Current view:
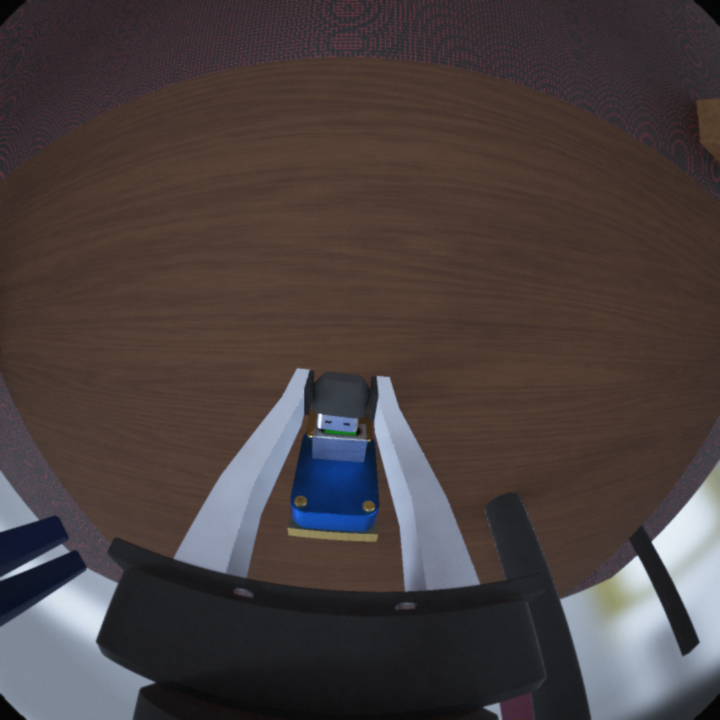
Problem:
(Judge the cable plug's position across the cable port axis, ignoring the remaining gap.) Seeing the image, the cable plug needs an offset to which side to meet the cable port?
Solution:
The right

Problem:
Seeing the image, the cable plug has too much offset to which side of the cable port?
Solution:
The left

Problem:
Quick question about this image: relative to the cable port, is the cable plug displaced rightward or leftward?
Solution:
It's displaced leftward.

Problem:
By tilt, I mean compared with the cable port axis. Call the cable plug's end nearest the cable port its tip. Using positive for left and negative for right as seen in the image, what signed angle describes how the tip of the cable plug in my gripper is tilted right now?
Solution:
3°

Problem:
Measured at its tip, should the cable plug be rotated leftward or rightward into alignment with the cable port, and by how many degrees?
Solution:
Rightward, 3°
